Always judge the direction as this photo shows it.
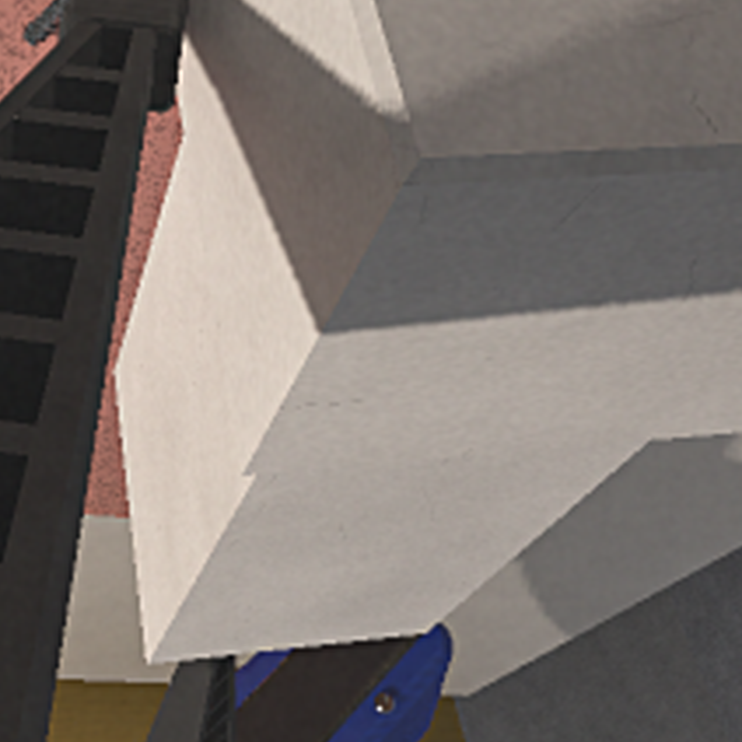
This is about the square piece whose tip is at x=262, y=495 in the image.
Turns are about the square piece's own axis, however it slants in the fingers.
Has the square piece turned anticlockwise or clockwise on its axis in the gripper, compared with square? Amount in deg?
Anticlockwise, 14°

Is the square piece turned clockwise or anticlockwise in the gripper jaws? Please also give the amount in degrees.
Anticlockwise, 14°
